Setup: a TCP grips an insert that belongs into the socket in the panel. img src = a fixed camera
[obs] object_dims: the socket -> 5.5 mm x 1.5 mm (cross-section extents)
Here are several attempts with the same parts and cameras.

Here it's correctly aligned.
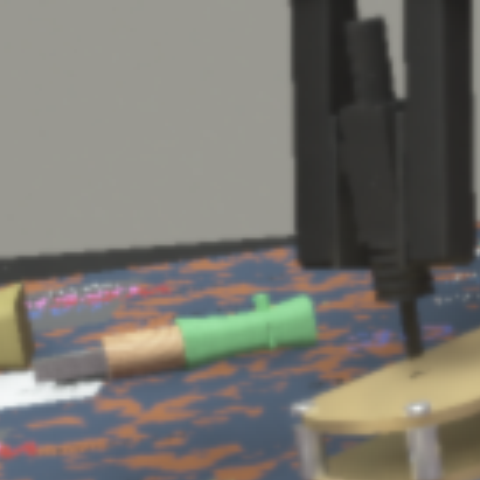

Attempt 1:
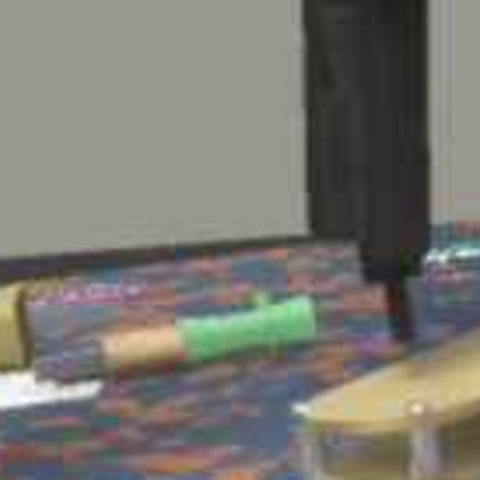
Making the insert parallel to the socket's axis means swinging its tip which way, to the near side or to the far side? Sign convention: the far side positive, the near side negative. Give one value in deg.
4.8
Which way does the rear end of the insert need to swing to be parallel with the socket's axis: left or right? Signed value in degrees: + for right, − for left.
1.5
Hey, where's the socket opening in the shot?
(417, 374)
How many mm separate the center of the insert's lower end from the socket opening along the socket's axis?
6.0 mm

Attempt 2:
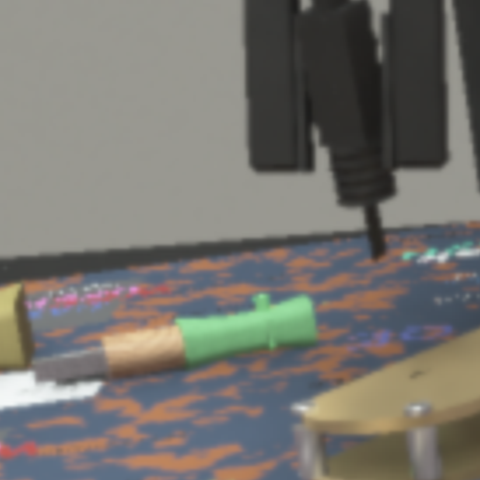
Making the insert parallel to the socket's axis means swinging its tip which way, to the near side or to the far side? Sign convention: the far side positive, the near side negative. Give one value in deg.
-8.9
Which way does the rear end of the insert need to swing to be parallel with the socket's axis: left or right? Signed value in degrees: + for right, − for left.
2.0
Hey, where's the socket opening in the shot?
(417, 374)
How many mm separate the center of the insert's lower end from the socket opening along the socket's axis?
21.3 mm

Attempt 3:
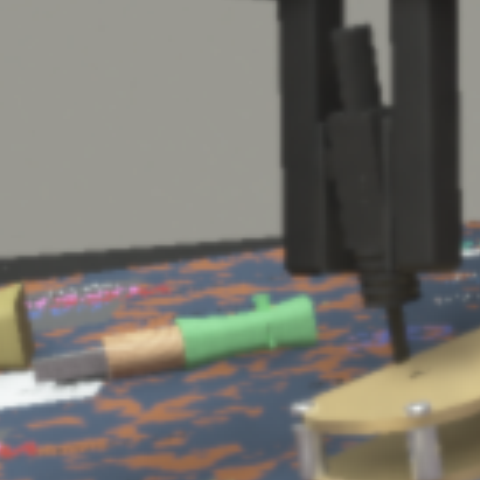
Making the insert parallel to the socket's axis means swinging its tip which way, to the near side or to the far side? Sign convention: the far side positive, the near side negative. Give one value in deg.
0.0
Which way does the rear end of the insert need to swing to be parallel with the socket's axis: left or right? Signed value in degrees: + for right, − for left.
0.0
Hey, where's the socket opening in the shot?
(417, 374)
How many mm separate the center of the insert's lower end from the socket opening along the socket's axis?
1.8 mm

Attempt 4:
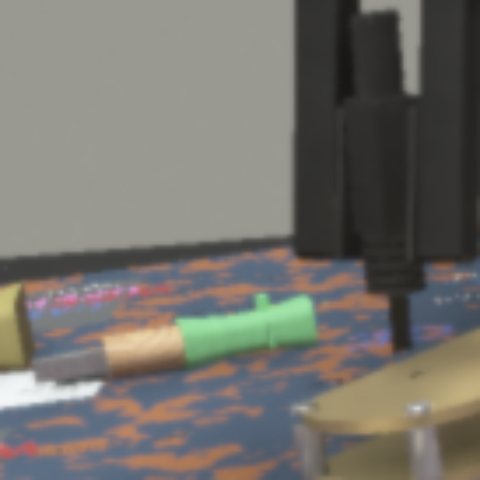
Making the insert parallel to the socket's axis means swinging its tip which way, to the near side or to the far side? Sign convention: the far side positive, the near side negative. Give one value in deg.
-3.3
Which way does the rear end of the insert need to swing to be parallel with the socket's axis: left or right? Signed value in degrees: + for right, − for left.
-3.9
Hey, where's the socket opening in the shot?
(417, 374)
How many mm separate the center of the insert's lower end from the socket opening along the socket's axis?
4.2 mm

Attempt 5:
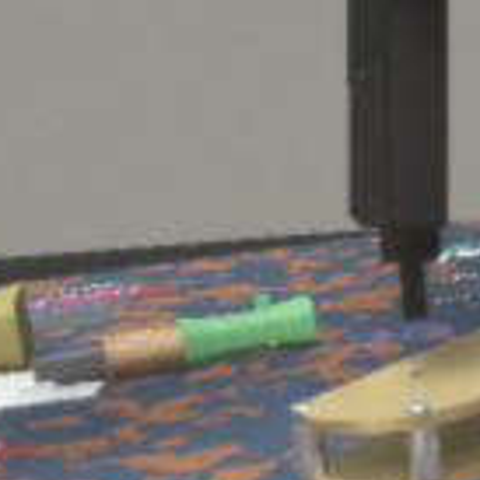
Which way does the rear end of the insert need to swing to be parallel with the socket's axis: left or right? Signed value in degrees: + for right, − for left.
-4.9
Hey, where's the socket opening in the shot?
(417, 374)
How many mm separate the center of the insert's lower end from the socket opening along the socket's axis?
9.8 mm

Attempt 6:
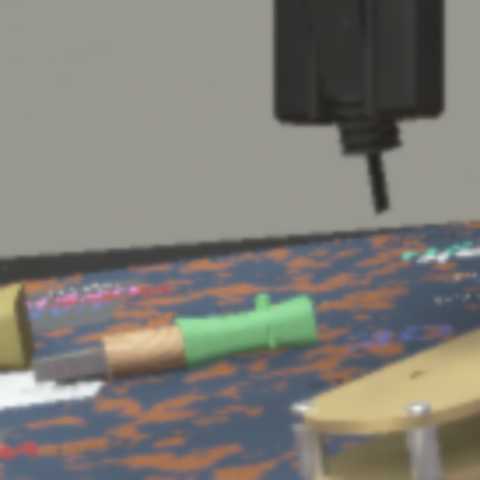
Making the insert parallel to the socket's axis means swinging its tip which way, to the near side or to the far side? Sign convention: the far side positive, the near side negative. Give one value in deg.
-2.7
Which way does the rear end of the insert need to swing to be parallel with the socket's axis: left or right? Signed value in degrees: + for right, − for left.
0.6
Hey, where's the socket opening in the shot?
(417, 374)
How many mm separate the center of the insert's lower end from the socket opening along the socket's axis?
28.7 mm

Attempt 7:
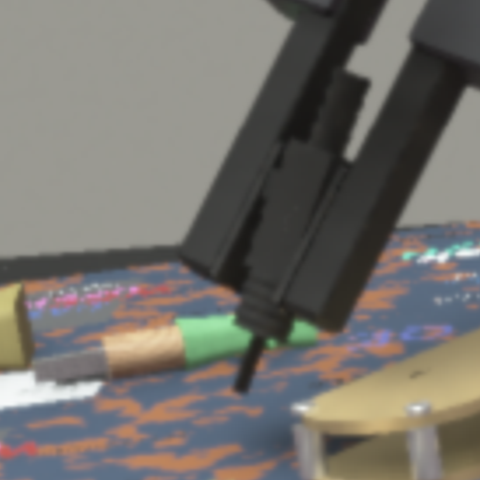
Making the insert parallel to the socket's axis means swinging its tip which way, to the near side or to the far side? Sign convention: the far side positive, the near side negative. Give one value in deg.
4.5
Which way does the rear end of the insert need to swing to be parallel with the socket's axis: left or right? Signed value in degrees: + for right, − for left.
-29.0
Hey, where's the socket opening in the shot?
(417, 374)
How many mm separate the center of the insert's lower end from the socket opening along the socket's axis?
1.5 mm
